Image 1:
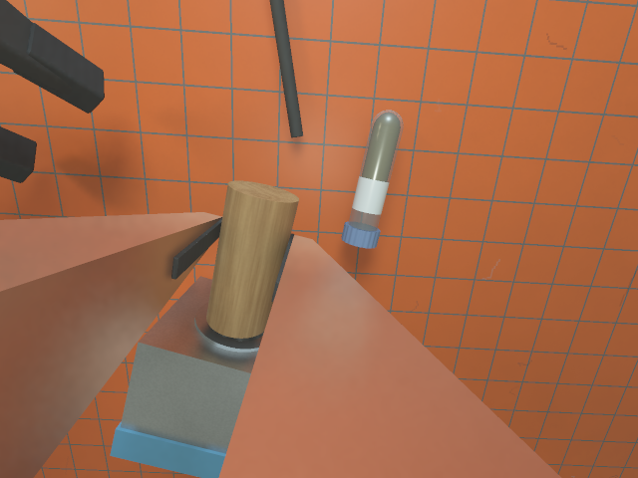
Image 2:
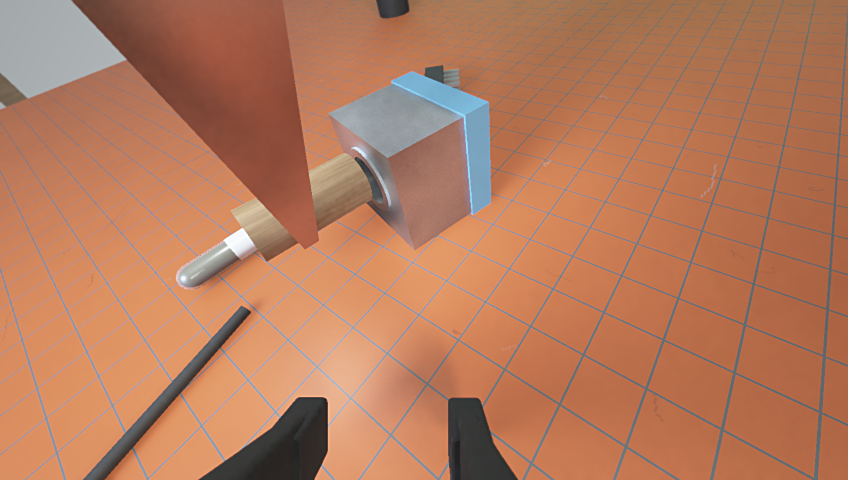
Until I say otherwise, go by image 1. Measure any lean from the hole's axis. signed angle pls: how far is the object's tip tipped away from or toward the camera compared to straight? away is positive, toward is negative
+2°
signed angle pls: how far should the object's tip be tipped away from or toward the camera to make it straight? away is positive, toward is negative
-2°
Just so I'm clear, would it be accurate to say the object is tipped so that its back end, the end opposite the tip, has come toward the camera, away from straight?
Yes
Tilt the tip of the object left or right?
Left
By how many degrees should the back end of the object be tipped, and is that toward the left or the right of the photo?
5°, toward the right.
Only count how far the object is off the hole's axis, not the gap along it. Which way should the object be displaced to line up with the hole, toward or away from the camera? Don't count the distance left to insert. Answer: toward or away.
away
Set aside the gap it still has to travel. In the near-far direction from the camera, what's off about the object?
It's too near the camera.
